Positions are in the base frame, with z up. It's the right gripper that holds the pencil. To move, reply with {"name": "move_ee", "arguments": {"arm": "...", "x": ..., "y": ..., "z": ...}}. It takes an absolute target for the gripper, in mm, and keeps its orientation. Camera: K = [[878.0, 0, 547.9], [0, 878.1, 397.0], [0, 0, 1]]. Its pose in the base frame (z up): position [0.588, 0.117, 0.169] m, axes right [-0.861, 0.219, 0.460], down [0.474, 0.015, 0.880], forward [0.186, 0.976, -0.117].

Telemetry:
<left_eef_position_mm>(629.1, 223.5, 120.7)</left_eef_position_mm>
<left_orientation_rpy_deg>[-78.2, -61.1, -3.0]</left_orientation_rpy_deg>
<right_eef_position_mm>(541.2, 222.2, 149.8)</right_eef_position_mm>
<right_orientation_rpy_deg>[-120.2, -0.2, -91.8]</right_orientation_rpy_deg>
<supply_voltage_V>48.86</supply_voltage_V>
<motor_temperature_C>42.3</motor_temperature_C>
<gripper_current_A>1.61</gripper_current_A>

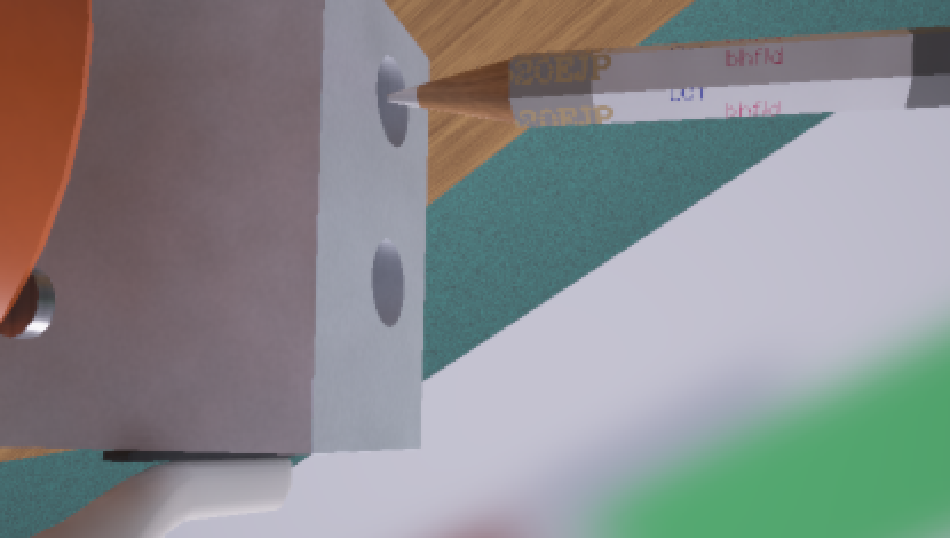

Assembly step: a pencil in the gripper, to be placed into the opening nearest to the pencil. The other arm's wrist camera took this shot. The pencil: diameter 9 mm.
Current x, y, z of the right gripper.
(541.2, 222.2, 149.8)
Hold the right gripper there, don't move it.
{"name": "move_ee", "arguments": {"arm": "right", "x": 541.2, "y": 222.2, "z": 149.8}}
